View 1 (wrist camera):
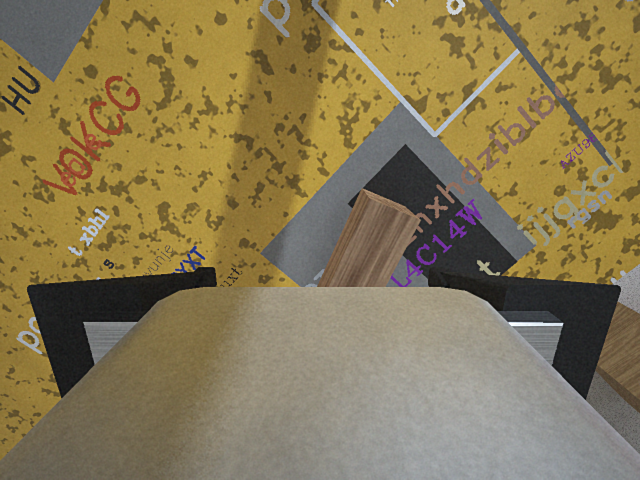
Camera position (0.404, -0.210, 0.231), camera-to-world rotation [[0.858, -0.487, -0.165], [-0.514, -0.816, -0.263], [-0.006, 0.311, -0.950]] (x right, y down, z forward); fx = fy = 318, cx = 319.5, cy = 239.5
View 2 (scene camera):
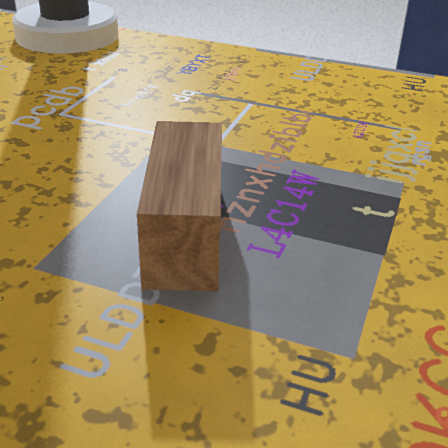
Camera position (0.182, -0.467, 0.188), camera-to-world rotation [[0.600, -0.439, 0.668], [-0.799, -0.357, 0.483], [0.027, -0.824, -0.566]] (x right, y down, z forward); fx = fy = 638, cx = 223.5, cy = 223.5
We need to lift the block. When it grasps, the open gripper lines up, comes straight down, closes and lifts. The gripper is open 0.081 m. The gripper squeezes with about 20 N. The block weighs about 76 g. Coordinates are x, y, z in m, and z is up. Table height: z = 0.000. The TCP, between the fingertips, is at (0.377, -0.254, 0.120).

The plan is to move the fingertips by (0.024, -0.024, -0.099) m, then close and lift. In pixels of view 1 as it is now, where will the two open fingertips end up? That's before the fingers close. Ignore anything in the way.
(311, 227) and (429, 227)

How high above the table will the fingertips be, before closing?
0.021 m

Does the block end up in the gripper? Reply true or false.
true

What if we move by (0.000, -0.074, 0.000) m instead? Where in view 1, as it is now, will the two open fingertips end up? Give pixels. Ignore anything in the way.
(316, 407) and (499, 407)

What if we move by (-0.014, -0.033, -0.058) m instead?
(262, 290) and (399, 290)
